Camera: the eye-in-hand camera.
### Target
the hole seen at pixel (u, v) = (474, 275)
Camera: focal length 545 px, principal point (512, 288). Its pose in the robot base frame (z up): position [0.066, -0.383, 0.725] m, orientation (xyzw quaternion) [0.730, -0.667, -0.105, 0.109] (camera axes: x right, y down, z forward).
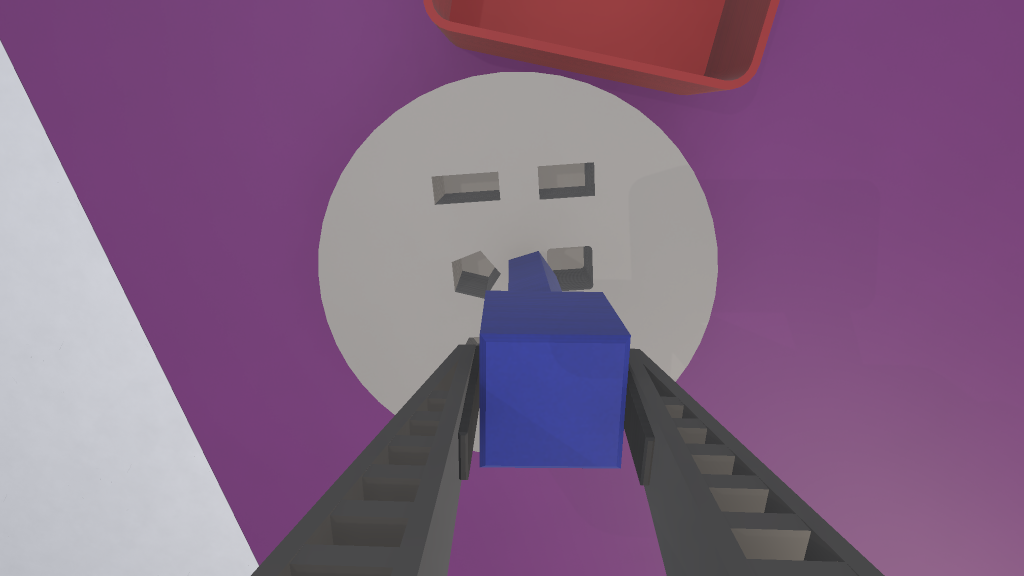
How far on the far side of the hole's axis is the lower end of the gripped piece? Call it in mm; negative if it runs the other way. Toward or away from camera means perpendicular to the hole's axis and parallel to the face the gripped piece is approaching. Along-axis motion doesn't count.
-3.3
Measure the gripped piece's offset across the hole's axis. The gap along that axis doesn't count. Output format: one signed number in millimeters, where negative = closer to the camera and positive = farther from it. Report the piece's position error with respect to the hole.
-3.3
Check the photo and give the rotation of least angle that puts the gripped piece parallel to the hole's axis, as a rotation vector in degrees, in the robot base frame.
[-1, -3, 0]
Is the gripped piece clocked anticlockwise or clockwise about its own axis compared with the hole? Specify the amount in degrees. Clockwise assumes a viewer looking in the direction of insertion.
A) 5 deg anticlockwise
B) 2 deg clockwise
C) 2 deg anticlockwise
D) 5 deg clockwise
D
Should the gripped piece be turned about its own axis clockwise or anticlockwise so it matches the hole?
Anticlockwise
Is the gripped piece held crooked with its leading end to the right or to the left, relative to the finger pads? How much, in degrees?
Left, 2 deg
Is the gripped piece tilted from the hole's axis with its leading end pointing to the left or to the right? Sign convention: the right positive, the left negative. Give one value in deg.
-1
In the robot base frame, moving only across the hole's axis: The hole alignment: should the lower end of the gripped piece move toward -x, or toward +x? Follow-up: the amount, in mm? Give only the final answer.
-x, 3.1 mm
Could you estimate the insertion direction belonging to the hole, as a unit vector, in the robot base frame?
[0.00, 0.00, -1.00]
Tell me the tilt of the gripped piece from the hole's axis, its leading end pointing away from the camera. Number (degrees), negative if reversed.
3
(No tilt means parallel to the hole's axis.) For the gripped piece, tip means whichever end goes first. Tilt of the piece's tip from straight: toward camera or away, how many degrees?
Away, 3°
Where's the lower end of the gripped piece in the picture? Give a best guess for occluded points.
(529, 275)
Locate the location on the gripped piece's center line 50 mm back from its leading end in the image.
(538, 325)
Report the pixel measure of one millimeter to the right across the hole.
3.1
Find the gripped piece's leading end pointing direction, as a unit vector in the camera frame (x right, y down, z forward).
[-0.01, -0.25, 0.97]
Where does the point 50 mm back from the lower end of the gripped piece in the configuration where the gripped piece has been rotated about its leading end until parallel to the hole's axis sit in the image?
(534, 335)
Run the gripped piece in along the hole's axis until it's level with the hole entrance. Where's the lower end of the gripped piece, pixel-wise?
(529, 271)
